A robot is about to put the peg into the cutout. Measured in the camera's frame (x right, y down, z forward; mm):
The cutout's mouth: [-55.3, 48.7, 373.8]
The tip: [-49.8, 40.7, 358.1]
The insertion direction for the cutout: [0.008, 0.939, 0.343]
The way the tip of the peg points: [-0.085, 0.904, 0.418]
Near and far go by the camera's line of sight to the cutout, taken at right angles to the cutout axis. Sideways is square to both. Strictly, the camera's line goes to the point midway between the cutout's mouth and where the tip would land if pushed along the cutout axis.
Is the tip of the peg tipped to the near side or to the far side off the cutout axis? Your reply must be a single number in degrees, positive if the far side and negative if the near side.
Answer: 5.6

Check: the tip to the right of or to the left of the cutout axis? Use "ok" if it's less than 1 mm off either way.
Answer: right

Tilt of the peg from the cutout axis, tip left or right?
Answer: left

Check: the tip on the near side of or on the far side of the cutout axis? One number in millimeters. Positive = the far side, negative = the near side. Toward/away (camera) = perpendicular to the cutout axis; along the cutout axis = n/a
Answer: -12.7
